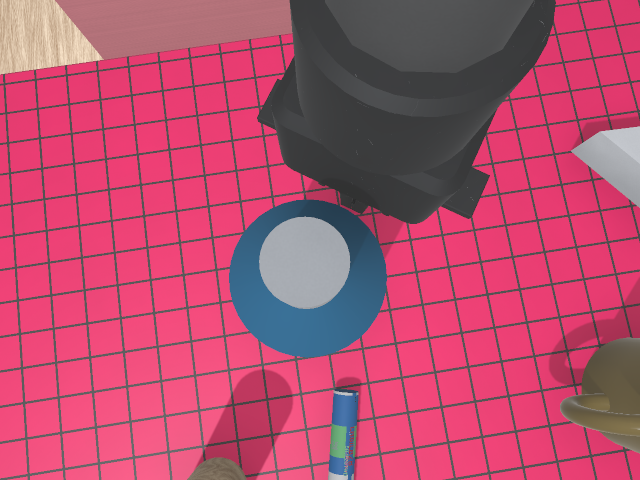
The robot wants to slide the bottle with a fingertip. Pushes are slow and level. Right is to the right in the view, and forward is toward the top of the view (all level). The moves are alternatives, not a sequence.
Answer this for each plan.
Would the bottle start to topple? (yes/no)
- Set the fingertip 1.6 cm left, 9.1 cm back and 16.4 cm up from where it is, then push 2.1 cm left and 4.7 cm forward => yes
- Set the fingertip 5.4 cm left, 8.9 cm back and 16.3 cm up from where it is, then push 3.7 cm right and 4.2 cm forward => yes
